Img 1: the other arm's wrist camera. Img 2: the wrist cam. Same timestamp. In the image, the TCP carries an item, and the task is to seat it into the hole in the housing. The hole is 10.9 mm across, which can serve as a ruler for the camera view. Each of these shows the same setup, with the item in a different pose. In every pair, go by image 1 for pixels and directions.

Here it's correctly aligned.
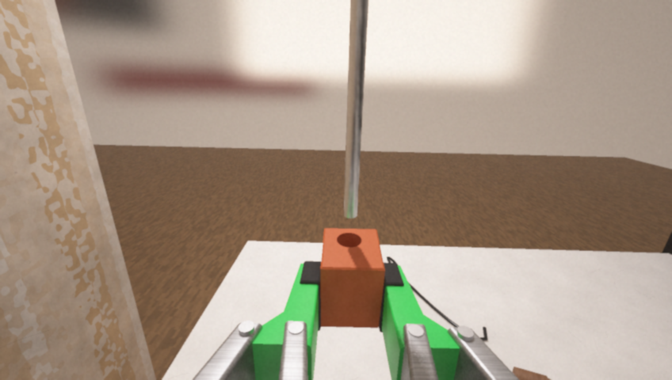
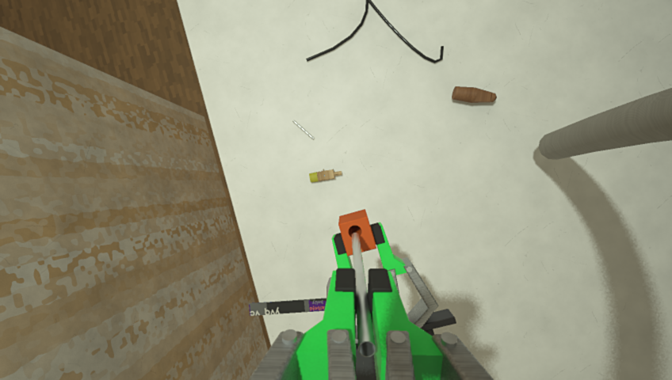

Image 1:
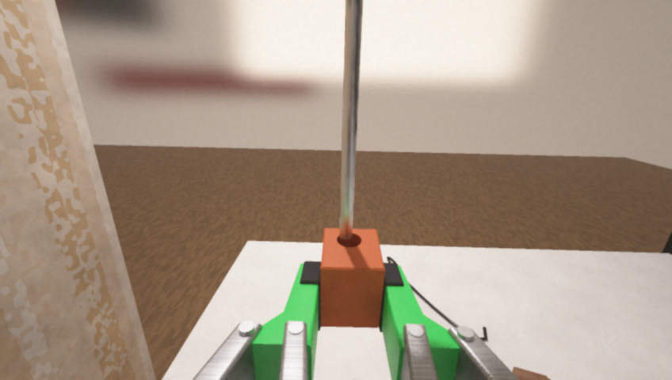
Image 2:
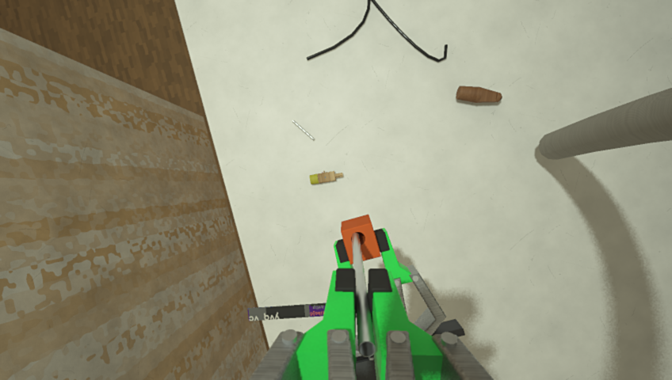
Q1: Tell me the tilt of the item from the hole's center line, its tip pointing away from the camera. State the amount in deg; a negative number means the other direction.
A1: 0
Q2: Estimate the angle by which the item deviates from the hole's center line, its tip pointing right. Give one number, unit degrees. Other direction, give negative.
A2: 0
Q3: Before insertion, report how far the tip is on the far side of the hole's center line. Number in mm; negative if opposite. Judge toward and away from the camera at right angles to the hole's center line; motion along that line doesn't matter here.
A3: 2.5
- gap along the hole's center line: 0.2 mm

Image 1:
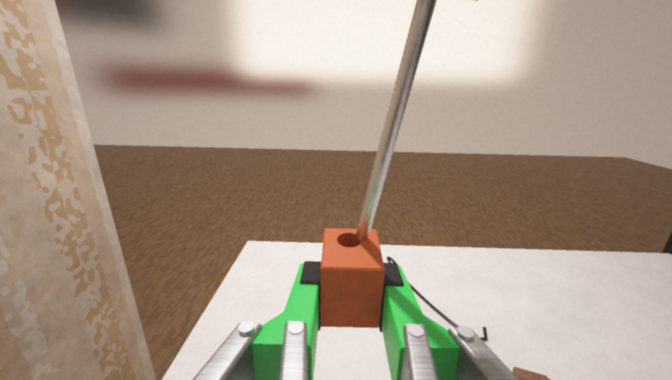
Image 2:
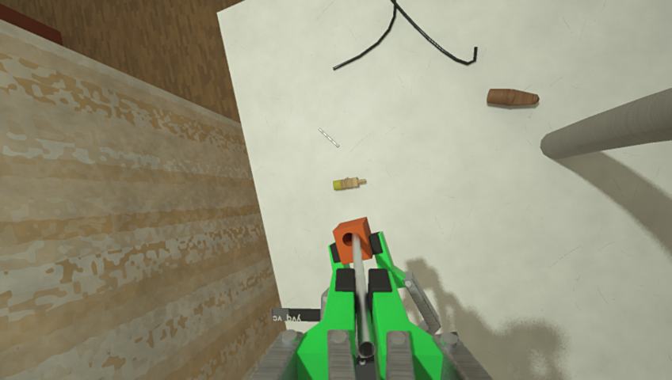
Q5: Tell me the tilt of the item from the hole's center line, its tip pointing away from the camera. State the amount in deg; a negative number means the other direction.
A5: 4
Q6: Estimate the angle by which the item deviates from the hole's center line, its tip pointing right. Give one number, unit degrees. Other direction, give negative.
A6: -9
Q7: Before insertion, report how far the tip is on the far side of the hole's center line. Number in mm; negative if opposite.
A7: 2.0
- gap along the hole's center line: 0.6 mm

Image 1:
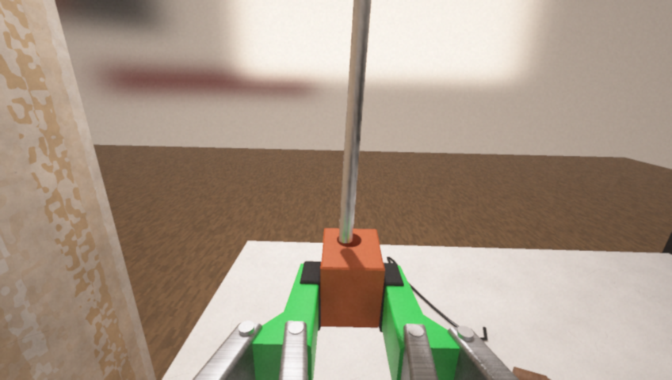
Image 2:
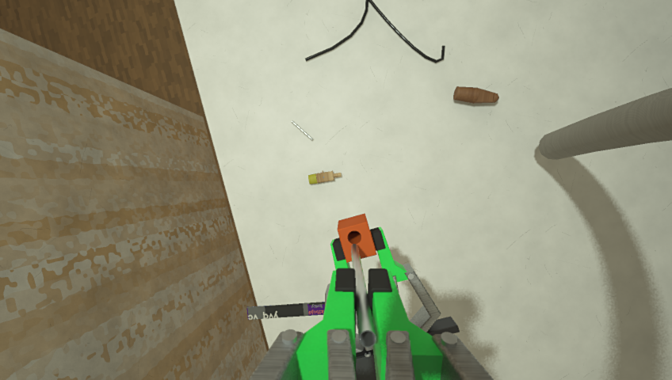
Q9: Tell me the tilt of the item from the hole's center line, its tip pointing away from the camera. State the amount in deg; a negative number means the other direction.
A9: -5
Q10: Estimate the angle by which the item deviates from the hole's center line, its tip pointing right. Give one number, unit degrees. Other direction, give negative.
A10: -2
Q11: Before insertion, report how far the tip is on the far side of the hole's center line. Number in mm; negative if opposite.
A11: -6.2
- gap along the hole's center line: 4.5 mm

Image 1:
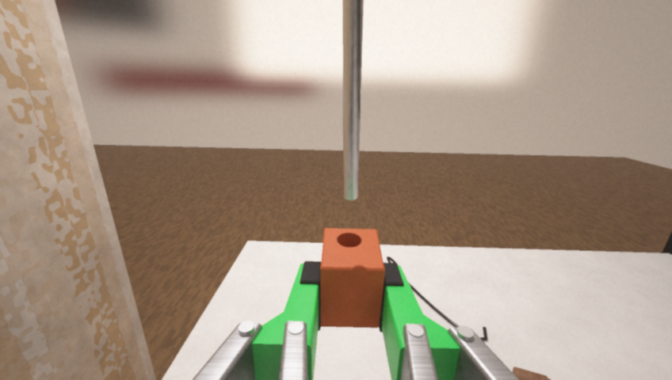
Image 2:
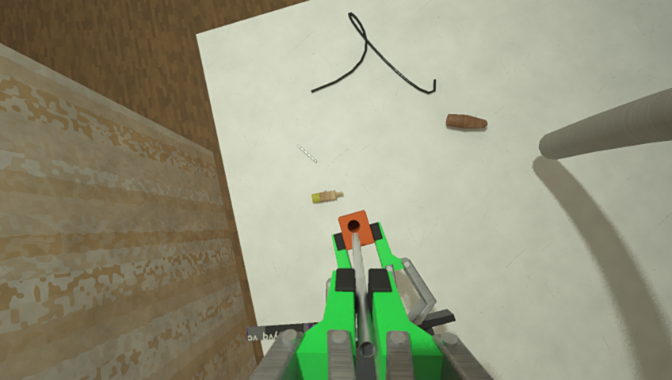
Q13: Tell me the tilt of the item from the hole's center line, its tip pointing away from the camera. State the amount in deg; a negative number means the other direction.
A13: 8
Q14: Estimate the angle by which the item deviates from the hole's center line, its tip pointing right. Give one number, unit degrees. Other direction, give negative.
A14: 1
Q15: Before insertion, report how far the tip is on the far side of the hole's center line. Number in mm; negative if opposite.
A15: -5.2
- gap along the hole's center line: 24.1 mm
